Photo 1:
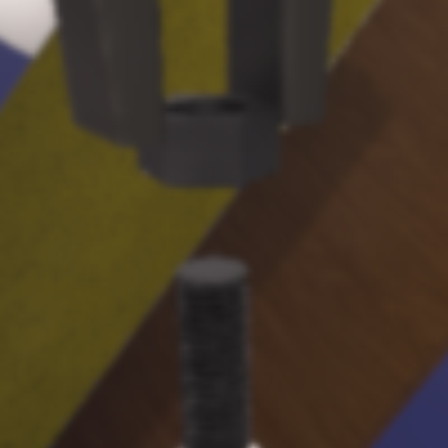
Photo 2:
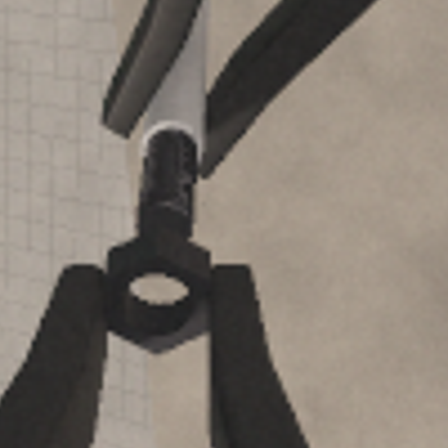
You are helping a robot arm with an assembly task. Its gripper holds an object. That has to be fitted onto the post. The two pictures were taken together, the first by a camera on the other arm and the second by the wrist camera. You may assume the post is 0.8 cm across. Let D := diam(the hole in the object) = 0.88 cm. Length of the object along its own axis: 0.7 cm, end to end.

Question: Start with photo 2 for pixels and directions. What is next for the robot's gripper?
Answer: It's lined up and straight, so guide it straight on.
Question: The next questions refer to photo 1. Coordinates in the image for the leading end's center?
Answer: (208, 171)
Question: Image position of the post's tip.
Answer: (211, 269)
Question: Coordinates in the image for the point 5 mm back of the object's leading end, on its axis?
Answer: (207, 124)
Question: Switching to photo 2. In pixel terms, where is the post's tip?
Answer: (164, 229)
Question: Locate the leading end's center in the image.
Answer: (159, 274)
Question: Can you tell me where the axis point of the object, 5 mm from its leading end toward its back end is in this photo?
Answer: (157, 297)
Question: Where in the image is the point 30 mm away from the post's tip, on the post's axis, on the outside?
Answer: (150, 371)
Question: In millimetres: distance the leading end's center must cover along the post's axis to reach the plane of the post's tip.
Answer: 10.7 mm
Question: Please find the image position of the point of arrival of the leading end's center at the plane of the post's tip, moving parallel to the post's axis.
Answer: (164, 229)
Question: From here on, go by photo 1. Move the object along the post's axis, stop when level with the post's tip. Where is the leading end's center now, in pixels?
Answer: (211, 269)
